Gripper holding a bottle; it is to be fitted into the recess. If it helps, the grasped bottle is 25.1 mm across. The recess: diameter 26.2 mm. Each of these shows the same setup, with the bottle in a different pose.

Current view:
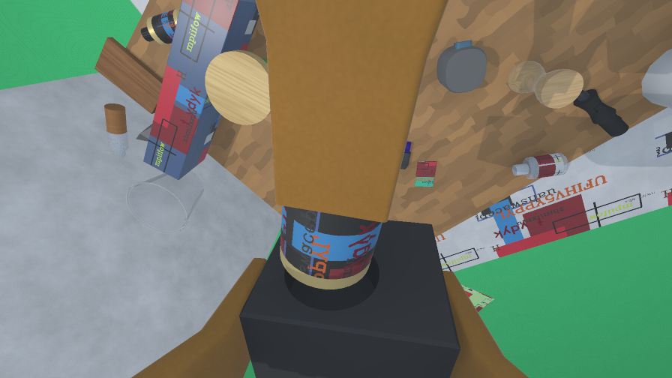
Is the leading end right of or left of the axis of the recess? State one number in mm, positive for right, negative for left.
-1.9
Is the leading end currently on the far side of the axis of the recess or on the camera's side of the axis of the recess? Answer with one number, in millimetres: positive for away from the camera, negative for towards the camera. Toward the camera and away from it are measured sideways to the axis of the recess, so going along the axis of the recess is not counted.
3.0
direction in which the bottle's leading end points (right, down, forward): [-0.15, 0.84, 0.51]

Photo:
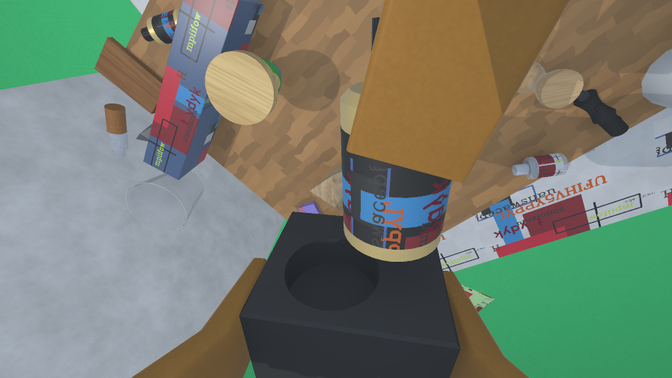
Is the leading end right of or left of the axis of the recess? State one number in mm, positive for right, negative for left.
15.3
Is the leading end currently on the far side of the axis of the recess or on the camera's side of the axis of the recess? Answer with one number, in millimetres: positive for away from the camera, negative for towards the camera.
5.2
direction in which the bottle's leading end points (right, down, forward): [0.04, 0.87, 0.50]

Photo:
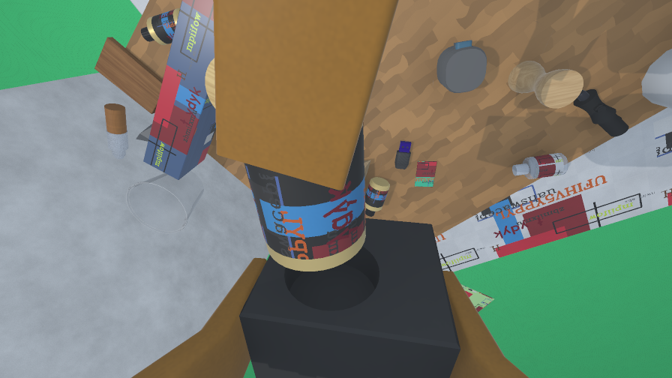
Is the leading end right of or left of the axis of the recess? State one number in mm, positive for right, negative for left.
-3.7
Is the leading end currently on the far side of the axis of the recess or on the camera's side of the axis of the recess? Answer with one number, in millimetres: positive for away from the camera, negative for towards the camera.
0.4
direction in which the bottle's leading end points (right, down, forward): [0.07, 0.86, 0.51]

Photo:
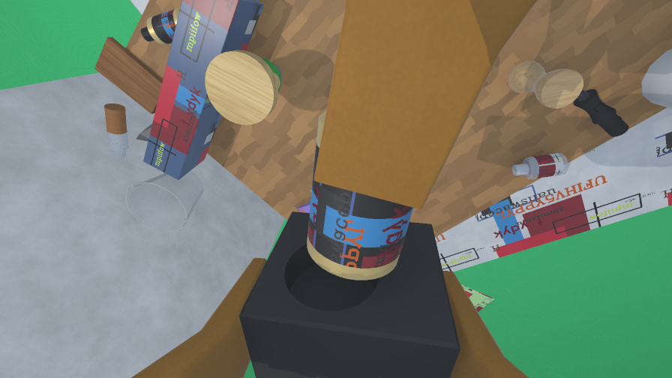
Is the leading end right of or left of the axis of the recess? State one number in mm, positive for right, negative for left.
5.4
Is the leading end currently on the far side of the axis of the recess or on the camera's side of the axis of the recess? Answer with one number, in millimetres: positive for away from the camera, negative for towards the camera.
2.6
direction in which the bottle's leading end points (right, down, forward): [-0.12, 0.89, 0.44]

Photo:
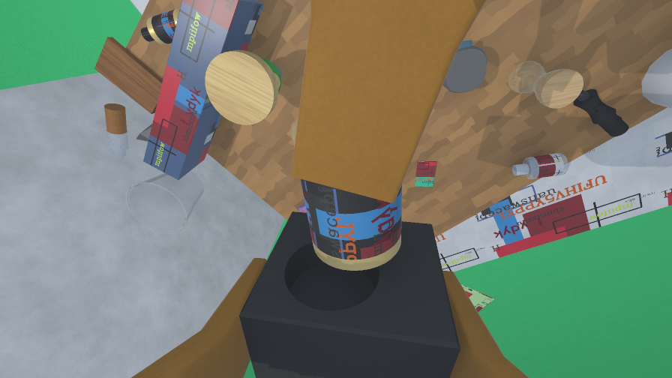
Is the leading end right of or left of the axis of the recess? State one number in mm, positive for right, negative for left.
7.0
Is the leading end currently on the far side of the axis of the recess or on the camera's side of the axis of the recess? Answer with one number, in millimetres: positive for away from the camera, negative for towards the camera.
6.9
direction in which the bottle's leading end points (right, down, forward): [0.11, 0.87, 0.48]

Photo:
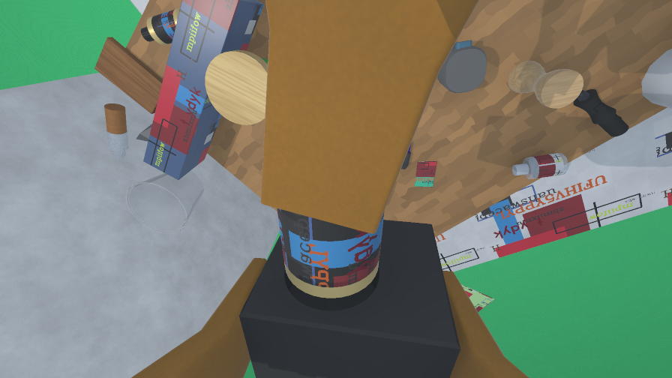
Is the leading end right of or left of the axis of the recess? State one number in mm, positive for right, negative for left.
0.0
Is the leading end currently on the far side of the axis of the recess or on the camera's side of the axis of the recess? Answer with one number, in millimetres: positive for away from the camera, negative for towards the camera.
0.0
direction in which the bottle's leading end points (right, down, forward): [0.00, 0.86, 0.50]

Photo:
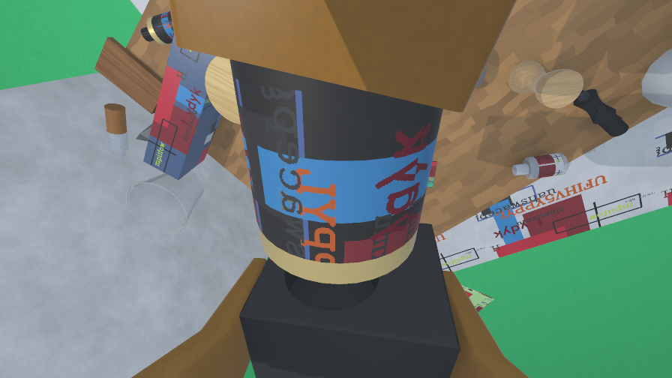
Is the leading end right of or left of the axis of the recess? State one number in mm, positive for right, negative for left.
1.2
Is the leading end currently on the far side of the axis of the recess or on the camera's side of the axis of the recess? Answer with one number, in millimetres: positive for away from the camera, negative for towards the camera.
-18.3
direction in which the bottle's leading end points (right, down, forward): [-0.01, 0.86, 0.51]

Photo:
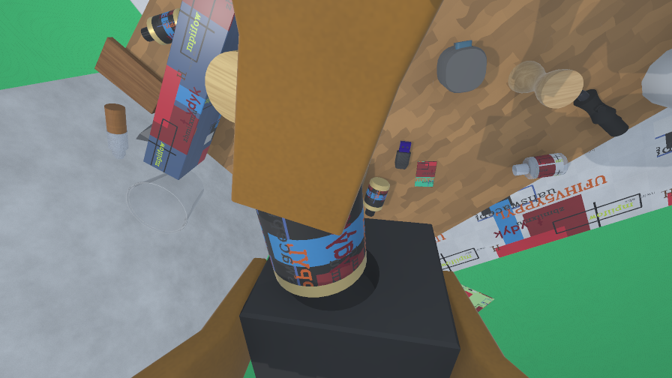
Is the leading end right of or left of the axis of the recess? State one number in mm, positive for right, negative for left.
-2.9
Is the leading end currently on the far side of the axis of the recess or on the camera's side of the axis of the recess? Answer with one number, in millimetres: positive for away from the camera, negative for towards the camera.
0.6
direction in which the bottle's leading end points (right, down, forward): [0.10, 0.87, 0.48]
